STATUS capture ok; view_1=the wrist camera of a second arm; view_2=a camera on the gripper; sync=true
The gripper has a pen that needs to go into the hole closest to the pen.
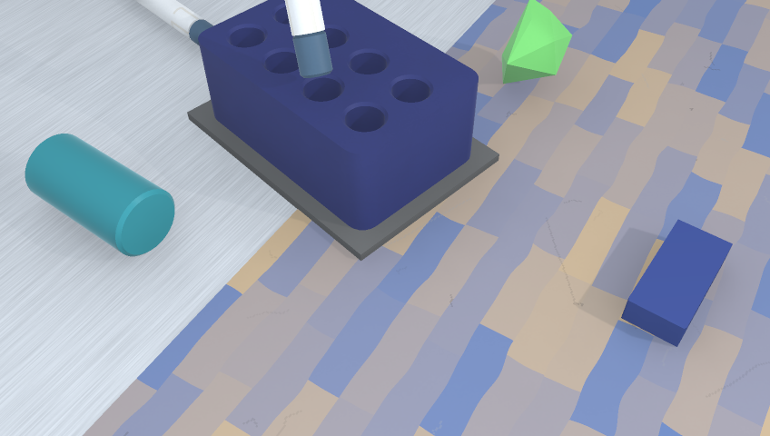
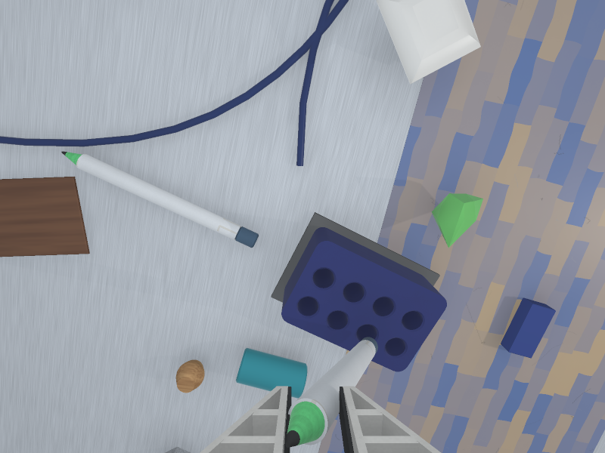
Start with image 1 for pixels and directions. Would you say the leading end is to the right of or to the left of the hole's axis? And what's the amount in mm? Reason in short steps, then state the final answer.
Leading end at (317, 75), hole at (322, 87)
Gap along the axis ≈ 7.3 mm
Pushed straight in, it lands at (318, 93)
Its miss has a component of 4.3 px left
Scale that way ≈ 2.99 px/mm
Offset = 4.3 / 2.99 = 1.4 mm
Answer: 1.4 mm left
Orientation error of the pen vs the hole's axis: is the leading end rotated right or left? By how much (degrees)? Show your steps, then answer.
Leading end at (317, 75)
20 mm back along its center line: (304, 13)
If it were straight, that would be at (312, 22)
The difference has a component of 7.4 px left
At about 3.2 px/mm, that's 7.4 / 3.2 = 2.3 mm
Its rear end leans asin(2.3 / 20) = 7° that way, so its leading end points right
Answer: 7° right
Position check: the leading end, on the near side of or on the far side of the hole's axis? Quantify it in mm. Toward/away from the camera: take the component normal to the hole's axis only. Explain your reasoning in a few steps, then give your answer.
Image 1: leading end at (317, 75), hole at (322, 87)
Image 2: leading end at (369, 346), hole at (367, 334)
Let g be the gap along the axis, d the offset away from image 1's camera, and s the offset to the right in image 1
s ≈ -1.4 mm
In image 1 it looks 4.0 mm out along the axis: 0.79 g + 0.61 d = 4.0
In image 2 it looks 6.6 mm out along the axis: 0.55 g - 0.83 d - 0.08 s = 6.6
Solving: g = 7.3 mm, d = -3.0 mm
Answer: 3.0 mm to the near side
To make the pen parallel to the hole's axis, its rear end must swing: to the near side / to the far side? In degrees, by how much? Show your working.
If it were straight, the pen would be seen about 53° from end-on
It's seen about 83° from end-on
Its rear end leans 83 - 53 = 30° to the far side, so its leading end points to the near side
Answer: 30° to the near side
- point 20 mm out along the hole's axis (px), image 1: (318, 37)
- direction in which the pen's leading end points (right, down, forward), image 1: [0.17, 0.94, 0.30]
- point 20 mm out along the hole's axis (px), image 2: (373, 353)
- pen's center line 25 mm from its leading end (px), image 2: (363, 353)
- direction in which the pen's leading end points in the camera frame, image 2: [0.32, 0.19, 0.93]
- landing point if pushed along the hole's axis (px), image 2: (366, 339)
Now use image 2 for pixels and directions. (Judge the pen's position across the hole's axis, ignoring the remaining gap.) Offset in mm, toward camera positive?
-3.1 mm
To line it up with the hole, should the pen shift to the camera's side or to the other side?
the camera's side
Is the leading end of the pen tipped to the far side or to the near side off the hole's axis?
far side
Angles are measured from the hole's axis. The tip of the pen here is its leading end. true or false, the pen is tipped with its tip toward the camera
false
